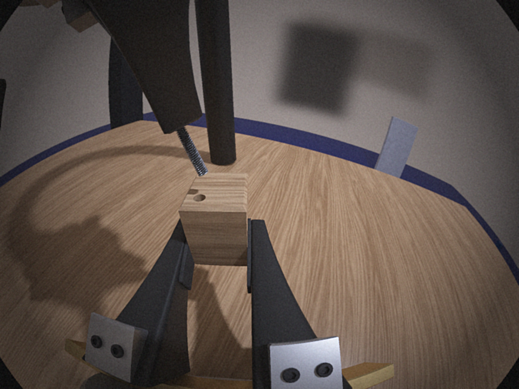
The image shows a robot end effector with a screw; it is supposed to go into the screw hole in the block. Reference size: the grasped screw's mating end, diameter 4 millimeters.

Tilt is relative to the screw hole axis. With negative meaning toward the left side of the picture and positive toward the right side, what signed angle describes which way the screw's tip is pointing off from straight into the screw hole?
+20°

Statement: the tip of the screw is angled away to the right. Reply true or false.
true

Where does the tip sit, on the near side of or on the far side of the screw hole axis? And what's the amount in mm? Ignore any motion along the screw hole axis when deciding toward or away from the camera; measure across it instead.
Far side, 2 mm

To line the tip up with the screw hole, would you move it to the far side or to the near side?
Near side
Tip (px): (203, 173)
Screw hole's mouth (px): (199, 197)
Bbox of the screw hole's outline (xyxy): [193, 194, 205, 201]
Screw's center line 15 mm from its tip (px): (183, 135)
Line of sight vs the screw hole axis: 57°
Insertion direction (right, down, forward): [-0.03, 0.84, 0.54]

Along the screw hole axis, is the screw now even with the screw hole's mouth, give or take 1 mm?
No
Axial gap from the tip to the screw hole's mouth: 8 mm
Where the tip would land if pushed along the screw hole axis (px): (206, 193)
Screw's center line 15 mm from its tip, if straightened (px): (199, 131)
